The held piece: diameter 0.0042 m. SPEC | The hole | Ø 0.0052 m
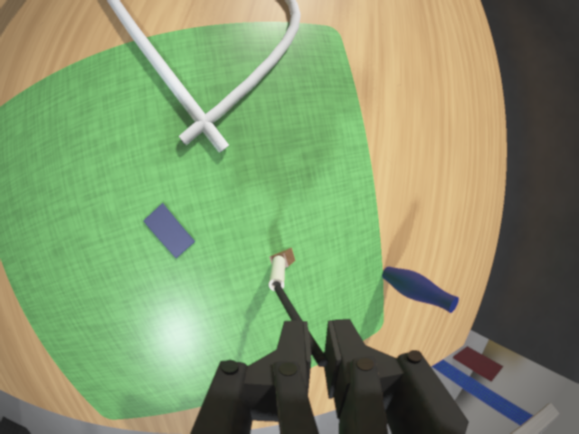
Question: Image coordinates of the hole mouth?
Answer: (276, 285)

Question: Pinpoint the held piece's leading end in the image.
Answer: (277, 287)

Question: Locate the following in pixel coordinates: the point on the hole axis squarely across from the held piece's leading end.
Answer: (276, 288)

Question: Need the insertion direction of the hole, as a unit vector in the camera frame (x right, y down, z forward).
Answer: [0.00, -0.26, 0.97]

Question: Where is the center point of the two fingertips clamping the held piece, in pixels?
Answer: (315, 342)

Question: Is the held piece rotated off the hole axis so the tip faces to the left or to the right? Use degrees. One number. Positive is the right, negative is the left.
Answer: -20.1

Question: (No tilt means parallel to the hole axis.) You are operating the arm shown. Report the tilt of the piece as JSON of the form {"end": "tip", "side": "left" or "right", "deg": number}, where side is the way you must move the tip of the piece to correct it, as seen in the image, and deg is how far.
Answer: {"end": "tip", "side": "right", "deg": 20.1}

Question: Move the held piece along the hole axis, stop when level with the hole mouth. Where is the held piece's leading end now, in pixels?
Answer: (277, 284)

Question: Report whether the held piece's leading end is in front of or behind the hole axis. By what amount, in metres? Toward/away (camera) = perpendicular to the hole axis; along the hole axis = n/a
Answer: In front, 0.0003 m

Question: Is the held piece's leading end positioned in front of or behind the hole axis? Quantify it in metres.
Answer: In front, 0.0003 m

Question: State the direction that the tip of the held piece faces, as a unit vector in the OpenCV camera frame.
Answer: [-0.34, -0.27, 0.90]

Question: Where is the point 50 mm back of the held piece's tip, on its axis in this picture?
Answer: (321, 360)

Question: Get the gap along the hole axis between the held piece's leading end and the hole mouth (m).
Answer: 0.0028 m
